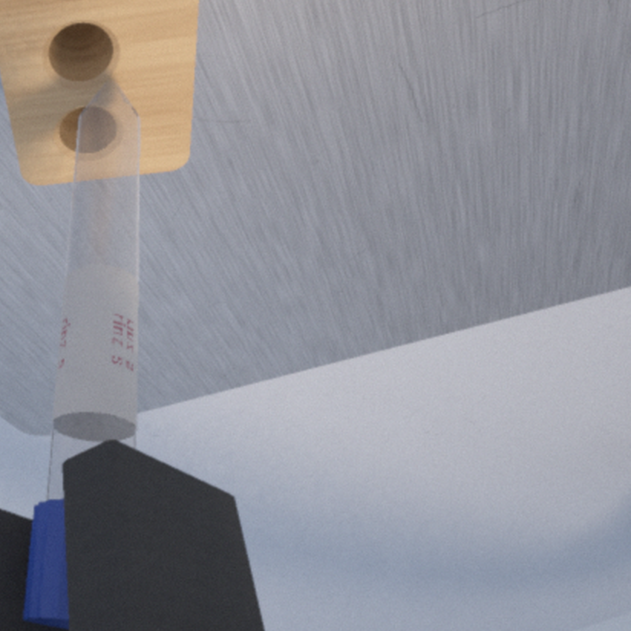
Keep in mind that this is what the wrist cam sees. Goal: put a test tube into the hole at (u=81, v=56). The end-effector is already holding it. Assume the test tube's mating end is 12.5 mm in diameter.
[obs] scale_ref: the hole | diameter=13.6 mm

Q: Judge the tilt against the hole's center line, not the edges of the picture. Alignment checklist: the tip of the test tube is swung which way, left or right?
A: right
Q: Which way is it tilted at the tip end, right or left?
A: right
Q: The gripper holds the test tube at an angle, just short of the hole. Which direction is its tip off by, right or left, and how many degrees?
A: Right, 7.0 degrees
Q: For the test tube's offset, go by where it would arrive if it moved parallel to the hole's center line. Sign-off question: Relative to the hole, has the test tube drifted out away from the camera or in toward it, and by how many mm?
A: Out away from the camera, 6.9 mm
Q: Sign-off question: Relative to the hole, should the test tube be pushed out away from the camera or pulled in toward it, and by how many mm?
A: In toward the camera, 6.9 mm
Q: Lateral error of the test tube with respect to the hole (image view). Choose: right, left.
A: Right
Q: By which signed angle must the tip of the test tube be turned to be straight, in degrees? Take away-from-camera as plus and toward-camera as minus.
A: +5.8°
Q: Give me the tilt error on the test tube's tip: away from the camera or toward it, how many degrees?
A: Toward the camera, 5.8°
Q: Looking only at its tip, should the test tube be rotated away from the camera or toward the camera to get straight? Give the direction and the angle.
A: Away from the camera, 5.8°
